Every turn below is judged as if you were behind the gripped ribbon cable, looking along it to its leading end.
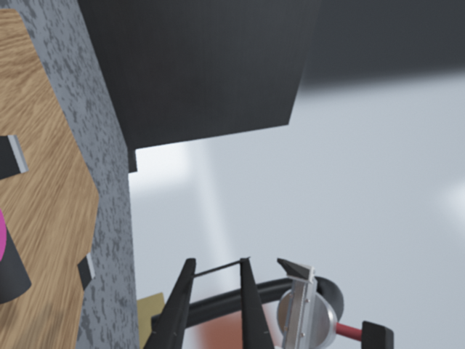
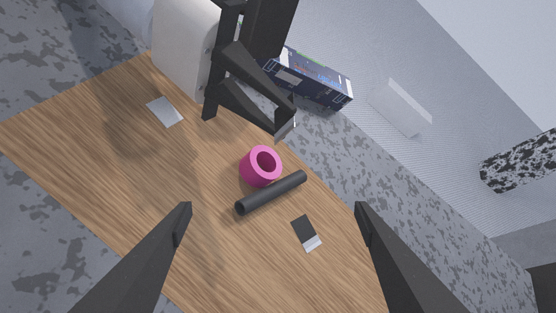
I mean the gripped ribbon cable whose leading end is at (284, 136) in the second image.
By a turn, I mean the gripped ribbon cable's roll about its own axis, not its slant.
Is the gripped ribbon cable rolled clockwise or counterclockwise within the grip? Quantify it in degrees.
Counterclockwise, 17°
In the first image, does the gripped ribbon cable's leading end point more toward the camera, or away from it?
Away
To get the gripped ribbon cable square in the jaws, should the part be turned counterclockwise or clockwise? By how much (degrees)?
Clockwise, 17°
